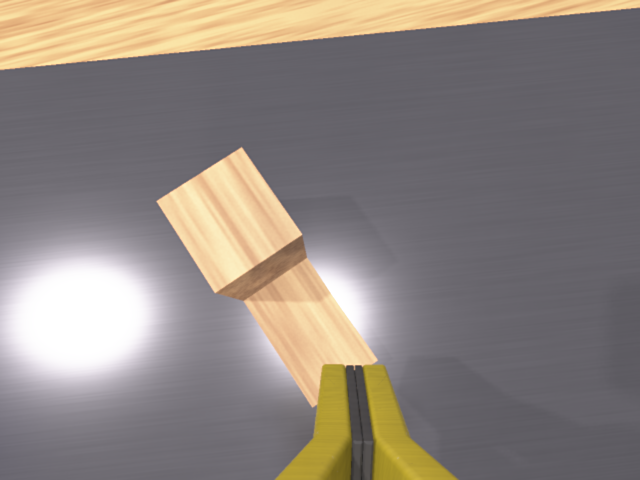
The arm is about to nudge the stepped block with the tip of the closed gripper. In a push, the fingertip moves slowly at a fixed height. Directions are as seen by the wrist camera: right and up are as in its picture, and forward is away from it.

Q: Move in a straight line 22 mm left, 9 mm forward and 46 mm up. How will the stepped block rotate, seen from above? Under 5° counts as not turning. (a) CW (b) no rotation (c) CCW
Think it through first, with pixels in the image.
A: The push goes from [353, 388] to [283, 239].
In the image, it goes mostly up.
The center of mass is at [261, 259]. Projected to the push's height, it's at [250, 247].
The push's line passes right of the center of mass.
Pushing up, right of the center of mass, turns it counterclockwise.
Answer: c

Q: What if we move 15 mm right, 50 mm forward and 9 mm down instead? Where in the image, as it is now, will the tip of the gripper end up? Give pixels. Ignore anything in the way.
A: [379, 369]

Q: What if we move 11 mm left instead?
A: [317, 388]

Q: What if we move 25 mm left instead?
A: [272, 388]
